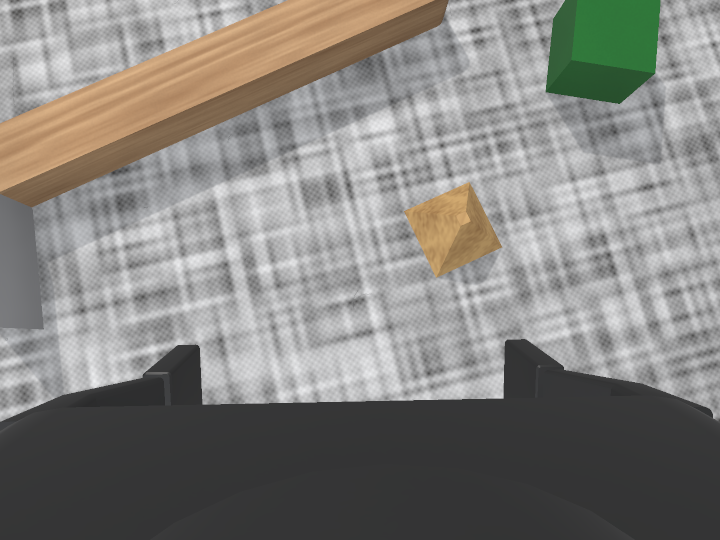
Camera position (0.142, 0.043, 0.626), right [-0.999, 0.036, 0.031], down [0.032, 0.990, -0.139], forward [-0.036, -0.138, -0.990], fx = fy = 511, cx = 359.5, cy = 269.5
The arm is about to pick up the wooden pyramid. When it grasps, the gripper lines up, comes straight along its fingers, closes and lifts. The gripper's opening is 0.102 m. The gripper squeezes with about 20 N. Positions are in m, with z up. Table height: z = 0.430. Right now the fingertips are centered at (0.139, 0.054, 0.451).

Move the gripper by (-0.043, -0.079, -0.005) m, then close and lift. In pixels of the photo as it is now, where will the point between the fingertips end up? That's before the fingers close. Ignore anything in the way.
(463, 150)

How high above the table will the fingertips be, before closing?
0.016 m

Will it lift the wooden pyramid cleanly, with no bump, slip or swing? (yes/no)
no
